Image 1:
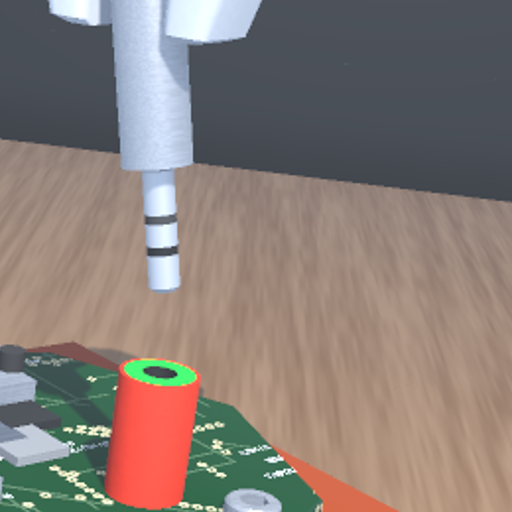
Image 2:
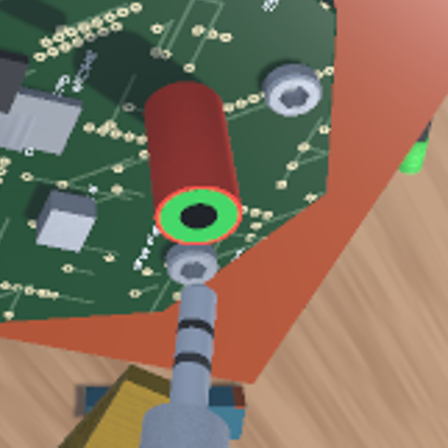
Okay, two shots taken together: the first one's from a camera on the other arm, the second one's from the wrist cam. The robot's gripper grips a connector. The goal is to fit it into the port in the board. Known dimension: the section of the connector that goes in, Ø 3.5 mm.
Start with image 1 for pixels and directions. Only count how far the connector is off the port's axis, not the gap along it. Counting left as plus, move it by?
-0.7 mm

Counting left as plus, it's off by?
0.7 mm

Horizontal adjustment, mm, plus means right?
0.7 mm

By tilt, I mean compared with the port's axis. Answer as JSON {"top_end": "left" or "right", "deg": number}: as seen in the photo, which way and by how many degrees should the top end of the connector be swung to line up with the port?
{"top_end": "right", "deg": 11}

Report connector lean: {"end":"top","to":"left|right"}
{"end":"top","to":"left"}

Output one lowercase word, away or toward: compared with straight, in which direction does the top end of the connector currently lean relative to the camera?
away

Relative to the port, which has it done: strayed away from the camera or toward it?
away

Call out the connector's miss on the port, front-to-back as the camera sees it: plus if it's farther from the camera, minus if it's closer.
+0.9 mm

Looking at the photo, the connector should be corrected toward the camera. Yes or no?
Yes
